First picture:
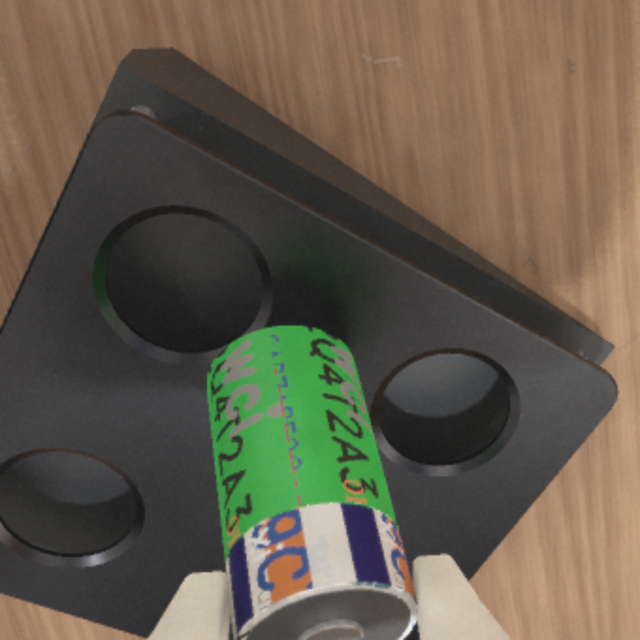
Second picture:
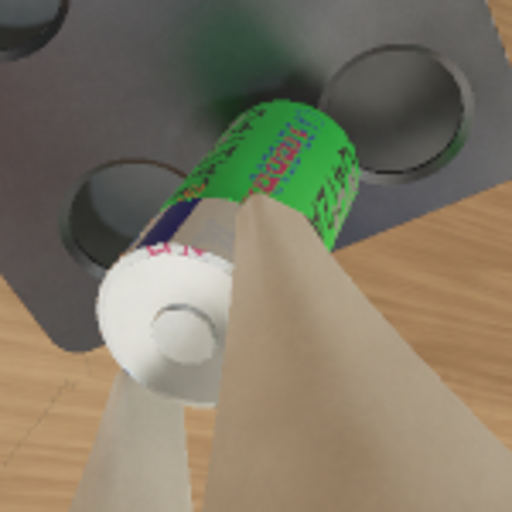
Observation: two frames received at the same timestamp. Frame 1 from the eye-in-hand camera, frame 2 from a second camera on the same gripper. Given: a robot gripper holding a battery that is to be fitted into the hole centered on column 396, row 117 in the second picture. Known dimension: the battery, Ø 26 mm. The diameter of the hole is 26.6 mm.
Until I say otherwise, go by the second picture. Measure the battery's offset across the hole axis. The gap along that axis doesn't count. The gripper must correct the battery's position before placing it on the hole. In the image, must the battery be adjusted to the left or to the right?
To the right
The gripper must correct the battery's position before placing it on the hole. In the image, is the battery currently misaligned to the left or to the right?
To the left
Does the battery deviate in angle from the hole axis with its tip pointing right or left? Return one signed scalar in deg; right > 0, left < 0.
17
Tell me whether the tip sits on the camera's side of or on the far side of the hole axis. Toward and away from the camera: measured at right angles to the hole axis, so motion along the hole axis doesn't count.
far side
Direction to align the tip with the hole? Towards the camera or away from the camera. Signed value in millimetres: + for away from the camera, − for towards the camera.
-1.3
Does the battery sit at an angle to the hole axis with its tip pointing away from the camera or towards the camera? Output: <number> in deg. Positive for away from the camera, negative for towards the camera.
7
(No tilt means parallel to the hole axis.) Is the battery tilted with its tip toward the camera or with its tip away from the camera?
It's tilted 7° with its tip away from the camera.
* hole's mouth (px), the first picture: [184, 289]
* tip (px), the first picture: [282, 377]
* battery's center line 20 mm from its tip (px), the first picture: [298, 466]
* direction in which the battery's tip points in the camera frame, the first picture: [-0.26, -0.73, 0.63]
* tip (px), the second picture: [290, 166]
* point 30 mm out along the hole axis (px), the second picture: [423, 201]
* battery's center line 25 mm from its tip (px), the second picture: [246, 235]
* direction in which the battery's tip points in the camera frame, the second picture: [0.22, -0.37, 0.90]
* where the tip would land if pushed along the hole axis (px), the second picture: [288, 145]
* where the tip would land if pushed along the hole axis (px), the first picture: [283, 355]
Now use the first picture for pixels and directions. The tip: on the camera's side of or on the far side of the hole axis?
far side
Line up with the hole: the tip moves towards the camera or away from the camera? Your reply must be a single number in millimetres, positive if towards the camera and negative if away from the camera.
9.9
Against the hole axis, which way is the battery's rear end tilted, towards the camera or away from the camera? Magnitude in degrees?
15 degrees away
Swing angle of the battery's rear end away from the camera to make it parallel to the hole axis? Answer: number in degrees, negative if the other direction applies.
-15
